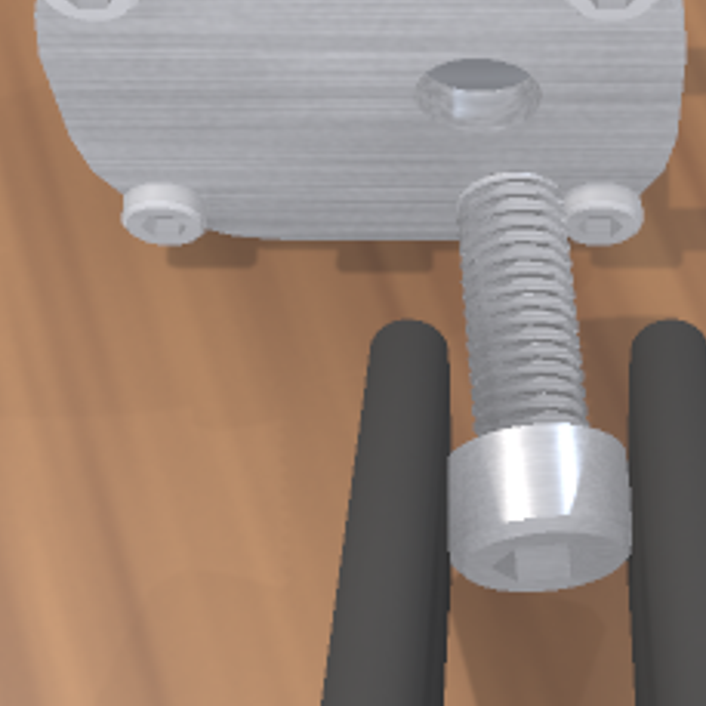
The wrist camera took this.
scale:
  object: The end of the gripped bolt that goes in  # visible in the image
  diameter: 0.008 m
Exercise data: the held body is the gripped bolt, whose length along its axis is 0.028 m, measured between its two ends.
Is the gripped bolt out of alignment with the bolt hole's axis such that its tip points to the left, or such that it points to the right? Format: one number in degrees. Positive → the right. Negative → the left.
-5
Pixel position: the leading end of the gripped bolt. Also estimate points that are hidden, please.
[509, 198]
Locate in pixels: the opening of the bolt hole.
[478, 96]
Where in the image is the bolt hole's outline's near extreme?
[478, 58]
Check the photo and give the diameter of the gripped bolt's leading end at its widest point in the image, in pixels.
106
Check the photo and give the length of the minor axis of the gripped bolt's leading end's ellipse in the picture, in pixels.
55
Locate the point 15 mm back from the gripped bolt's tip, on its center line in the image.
[527, 384]
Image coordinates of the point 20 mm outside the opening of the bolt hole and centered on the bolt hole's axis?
[474, 342]
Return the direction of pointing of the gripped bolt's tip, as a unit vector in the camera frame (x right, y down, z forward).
[-0.09, -0.90, 0.43]
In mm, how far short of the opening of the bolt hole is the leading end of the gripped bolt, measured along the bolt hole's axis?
6.4 mm
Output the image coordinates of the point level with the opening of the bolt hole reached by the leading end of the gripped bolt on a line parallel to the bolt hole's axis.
[510, 124]
